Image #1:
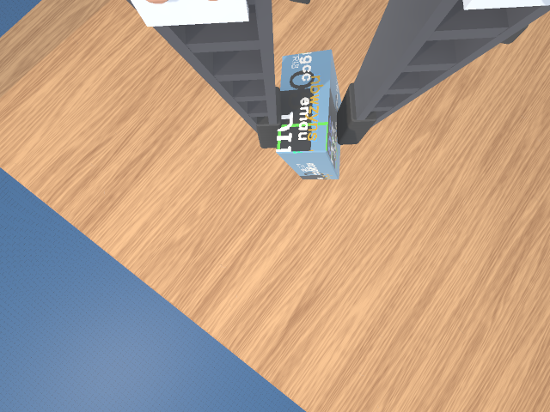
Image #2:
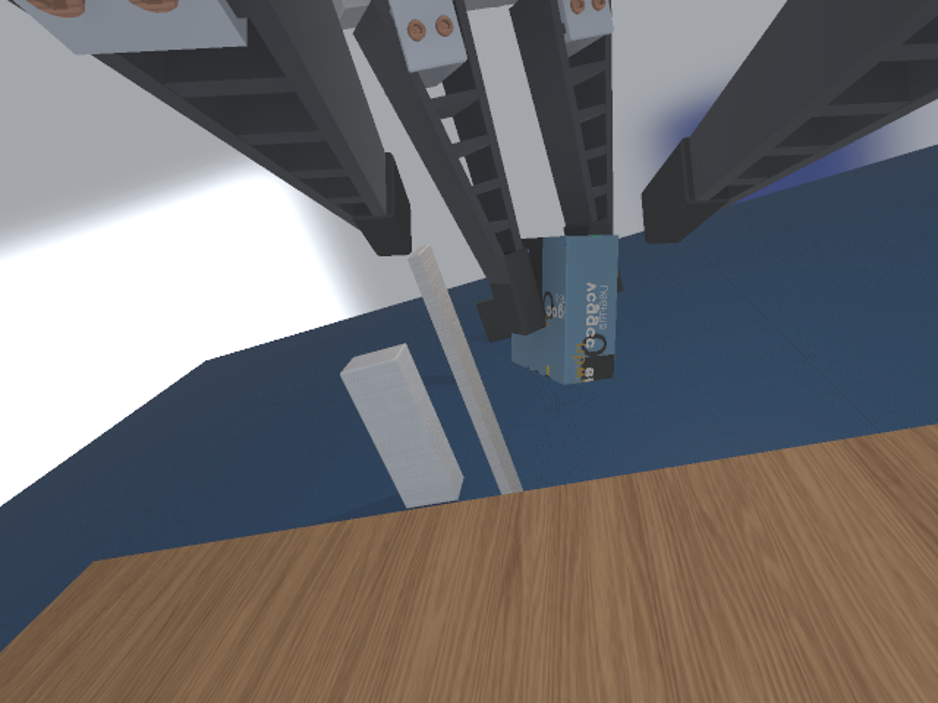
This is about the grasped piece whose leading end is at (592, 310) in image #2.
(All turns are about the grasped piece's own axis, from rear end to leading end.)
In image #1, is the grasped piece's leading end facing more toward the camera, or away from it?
Away
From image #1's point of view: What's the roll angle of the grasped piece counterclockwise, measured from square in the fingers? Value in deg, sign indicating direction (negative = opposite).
16
